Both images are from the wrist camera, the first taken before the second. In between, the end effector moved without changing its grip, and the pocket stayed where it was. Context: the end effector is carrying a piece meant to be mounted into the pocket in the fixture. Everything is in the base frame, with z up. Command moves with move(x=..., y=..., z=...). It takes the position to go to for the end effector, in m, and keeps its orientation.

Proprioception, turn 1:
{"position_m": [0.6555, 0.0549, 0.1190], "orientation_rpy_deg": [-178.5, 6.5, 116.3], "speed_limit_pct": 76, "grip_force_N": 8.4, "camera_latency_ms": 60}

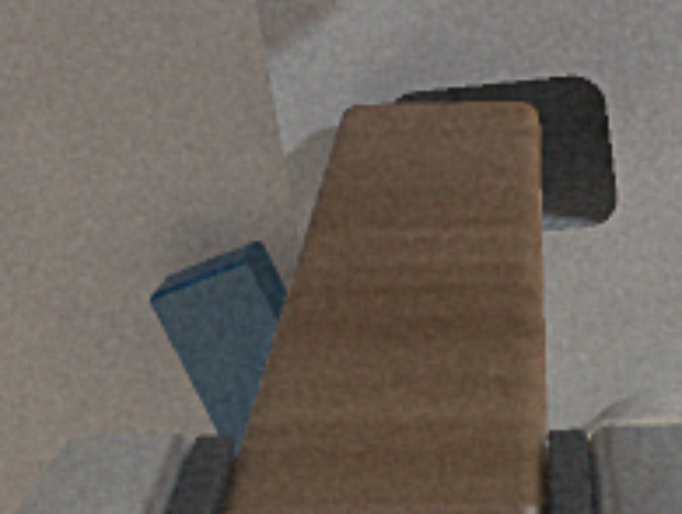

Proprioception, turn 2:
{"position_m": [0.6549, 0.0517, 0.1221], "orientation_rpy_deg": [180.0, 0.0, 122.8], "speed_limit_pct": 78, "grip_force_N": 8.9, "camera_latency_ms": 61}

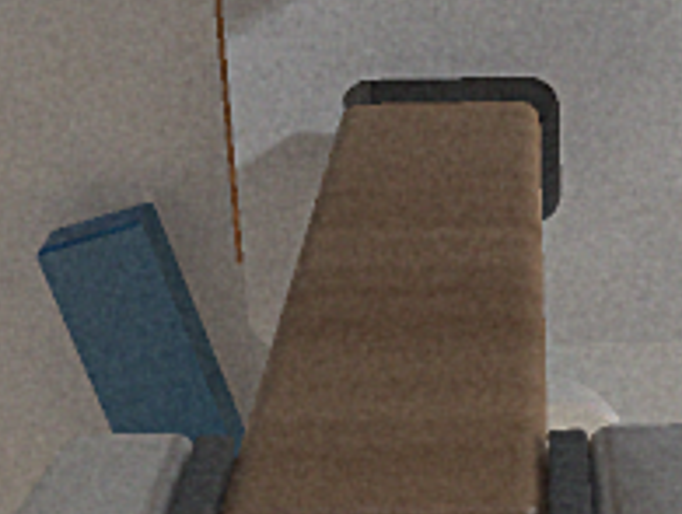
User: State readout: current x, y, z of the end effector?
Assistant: [0.6549, 0.0517, 0.1221]

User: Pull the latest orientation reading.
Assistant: [180.0, 0.0, 122.8]

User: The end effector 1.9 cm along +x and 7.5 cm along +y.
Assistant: move(x=0.6739, y=0.1267, z=0.1221)
